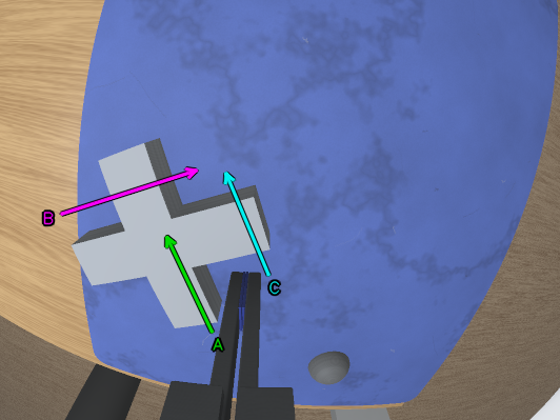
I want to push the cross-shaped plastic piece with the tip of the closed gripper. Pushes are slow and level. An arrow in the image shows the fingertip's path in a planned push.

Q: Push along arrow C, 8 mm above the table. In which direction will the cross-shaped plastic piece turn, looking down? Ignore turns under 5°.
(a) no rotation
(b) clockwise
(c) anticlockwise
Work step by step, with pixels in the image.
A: The push goes from (268, 274) to (226, 173).
In the image, it goes mostly up.
The center of mass is at (164, 240).
The push's line passes right of the center of mass.
Pushing up, right of the center of mass, turns it counterclockwise.
Answer: c
